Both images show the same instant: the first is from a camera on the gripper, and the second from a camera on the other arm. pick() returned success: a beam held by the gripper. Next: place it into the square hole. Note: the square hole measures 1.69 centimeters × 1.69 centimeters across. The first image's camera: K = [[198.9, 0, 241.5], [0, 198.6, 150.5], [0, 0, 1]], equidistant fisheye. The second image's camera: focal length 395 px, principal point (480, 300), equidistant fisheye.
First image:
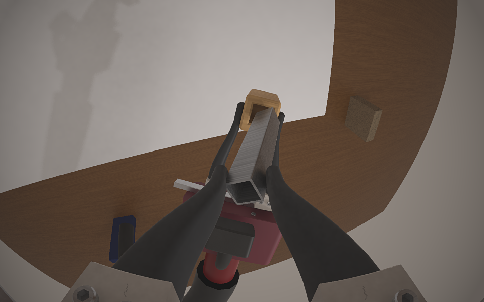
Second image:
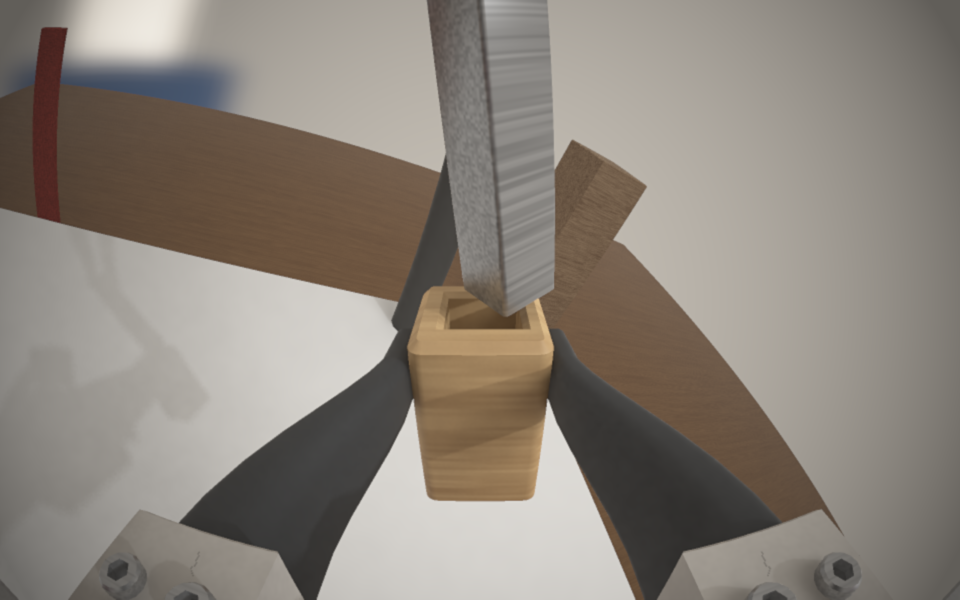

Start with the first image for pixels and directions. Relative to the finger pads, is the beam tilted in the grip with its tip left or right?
right
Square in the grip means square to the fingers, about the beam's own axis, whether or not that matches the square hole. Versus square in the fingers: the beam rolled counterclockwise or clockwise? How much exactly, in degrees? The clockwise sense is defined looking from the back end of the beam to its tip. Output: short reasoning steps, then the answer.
Across its tip, its midline runs from (259, 120) to (276, 115)
Square in the fingers, that would run from (258, 117) to (277, 119)
So it's rolled about 27° counterclockwise
Final answer: 27° counterclockwise
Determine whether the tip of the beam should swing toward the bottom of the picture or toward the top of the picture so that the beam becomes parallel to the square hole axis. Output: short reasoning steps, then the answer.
Tip at (268, 118)
50 mm back along its center line: (256, 154)
If it were straight, that would be at (268, 140)
The difference has a component of 15.3 px toward the bottom of the picture
At about 1.63 px/mm, that's 15.3 / 1.63 = 9.4 mm
Its back end leans asin(9.4 / 50) = 11° that way, so its tip points toward the top of the picture
Final answer: down
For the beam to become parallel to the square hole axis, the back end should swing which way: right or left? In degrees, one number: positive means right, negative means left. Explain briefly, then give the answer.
Tip at (268, 118)
50 mm back along its center line: (256, 154)
If it were straight, that would be at (268, 140)
The difference has a component of 11.7 px left
At about 1.77 px/mm, that's 11.7 / 1.77 = 6.6 mm
Its back end leans asin(6.6 / 50) = 8° that way, so its tip points right
Final answer: 8
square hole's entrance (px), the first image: (260, 116)
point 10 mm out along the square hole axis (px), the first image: (260, 119)
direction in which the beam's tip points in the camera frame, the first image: [0.25, -0.56, 0.79]
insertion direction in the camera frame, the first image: [0.12, -0.40, 0.91]
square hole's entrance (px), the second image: (483, 308)
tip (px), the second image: (508, 287)
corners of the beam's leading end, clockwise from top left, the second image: (462, 287), (511, 262), (556, 287), (505, 318)
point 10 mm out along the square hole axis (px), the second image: (483, 267)
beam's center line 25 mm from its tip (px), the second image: (501, 181)
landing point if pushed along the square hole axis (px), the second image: (508, 306)
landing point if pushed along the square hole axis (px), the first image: (268, 116)
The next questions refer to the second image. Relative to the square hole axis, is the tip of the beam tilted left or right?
right
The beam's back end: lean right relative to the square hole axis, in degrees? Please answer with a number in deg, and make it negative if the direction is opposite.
-5
